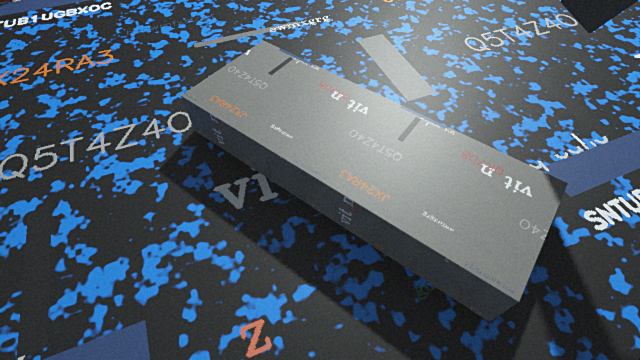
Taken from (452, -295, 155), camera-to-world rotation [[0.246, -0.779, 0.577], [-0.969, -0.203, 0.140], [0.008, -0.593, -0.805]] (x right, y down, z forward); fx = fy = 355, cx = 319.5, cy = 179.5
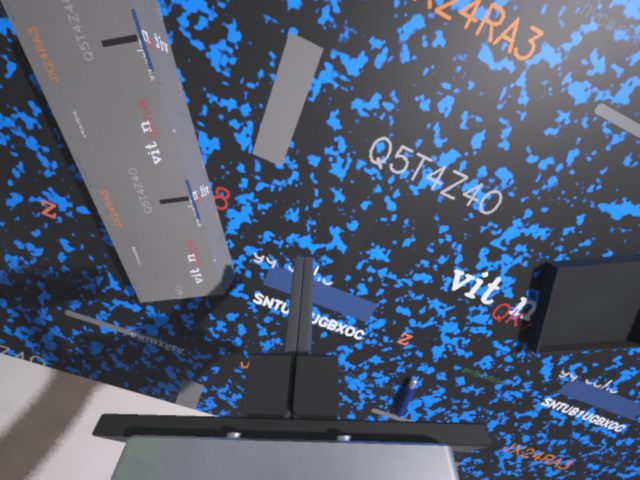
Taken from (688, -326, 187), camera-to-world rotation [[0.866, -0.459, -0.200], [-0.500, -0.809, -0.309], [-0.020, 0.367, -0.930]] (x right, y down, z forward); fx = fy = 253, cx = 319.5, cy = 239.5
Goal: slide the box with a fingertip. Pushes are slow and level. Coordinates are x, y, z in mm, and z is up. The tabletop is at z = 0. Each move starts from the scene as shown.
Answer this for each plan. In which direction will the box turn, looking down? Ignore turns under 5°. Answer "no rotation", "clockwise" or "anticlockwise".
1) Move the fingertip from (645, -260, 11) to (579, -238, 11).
anticlockwise
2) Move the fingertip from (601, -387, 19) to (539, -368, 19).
clockwise
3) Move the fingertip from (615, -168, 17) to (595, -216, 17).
no rotation
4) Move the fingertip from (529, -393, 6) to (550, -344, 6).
no rotation
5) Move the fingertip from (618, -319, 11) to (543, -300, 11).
clockwise
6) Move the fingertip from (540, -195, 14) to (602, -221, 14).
clockwise
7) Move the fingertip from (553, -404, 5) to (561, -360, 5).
no rotation
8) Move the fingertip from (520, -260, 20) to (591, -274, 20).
clockwise
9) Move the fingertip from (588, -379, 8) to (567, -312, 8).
clockwise
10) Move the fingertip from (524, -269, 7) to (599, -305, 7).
anticlockwise
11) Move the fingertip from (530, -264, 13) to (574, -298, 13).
anticlockwise
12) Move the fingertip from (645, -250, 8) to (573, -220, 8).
anticlockwise
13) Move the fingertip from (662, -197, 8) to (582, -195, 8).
anticlockwise
